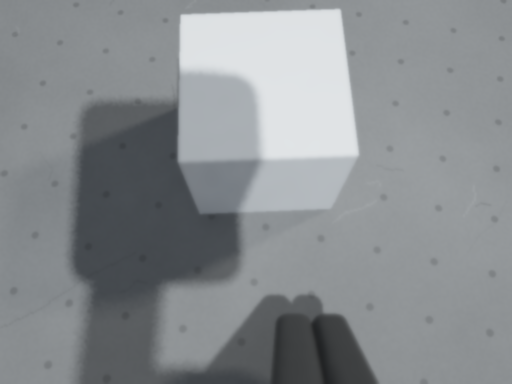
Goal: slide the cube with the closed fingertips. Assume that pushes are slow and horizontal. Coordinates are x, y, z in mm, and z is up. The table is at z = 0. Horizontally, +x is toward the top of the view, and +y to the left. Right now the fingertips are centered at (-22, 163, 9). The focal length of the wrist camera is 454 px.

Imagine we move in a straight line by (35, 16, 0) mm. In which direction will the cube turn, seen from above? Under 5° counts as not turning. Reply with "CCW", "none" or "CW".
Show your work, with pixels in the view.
The push goes from (309, 347) to (231, 176).
In the view, it goes mostly up.
The center of mass is at (263, 121). Projected to the push's height, it's at (262, 134).
The push's line passes left of the center of mass.
Pushing up, left of the center of mass, turns it clockwise.
Answer: CW
